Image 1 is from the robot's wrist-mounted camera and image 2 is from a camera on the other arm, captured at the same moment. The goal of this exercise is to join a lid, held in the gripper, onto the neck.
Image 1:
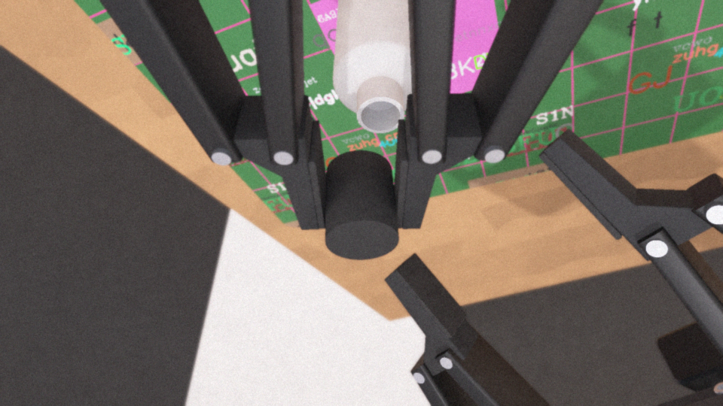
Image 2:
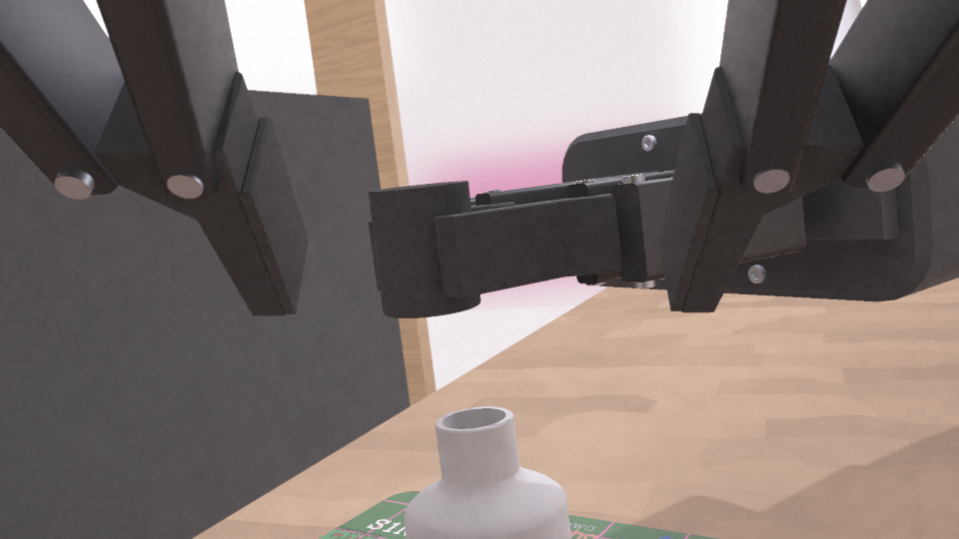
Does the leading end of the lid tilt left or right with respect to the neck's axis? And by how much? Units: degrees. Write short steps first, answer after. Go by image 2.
Leading end at (432, 307)
20 mm back along its center line: (422, 218)
If it were straight, that would be at (420, 218)
The difference has a component of 1.6 px right
At about 4.58 px/mm, that's 1.6 / 4.58 = 0.3 mm
Its tail end leans asin(0.3 / 20) = 1° that way, so its leading end points left
So: Left, 1°
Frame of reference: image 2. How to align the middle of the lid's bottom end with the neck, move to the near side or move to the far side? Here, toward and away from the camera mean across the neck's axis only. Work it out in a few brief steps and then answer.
Image 2: leading end at (432, 307), neck at (474, 418)
Image 1: leading end at (359, 172), neck at (380, 116)
Let g be the gap along the axis, d the offset away from image 2's camera, and s the offset to the right in image 2
s ≈ -6.0 mm
In image 2 it looks 25.1 mm out along the axis: 0.96 g + 0.29 d + 0.01 s = 25.1
In image 1 it looks -7.7 mm across the axis (right is positive): -0.83 d + 0.55 s = -7.7
Solving: g = 24.6 mm, d = 5.3 mm
So: Near side
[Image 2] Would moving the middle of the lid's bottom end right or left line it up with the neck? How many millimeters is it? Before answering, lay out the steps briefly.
Leading end at (432, 307), neck at (474, 418)
Gap along the axis ≈ 24.7 mm
Pushed straight on, it lands at (446, 415)
Its miss has a component of 26.9 px left
Scale that way ≈ 4.52 px/mm
Offset = 26.9 / 4.52 = 6.0 mm
So: Right, 6.0 mm
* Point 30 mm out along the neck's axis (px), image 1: (382, 179)
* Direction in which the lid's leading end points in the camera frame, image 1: [-0.04, -0.79, 0.61]
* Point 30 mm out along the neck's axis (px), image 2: (456, 283)
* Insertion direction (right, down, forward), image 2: [0.12, 0.99, 0.10]
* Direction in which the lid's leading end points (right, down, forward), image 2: [0.10, 0.99, 0.13]
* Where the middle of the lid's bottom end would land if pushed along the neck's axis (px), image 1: (359, 121)
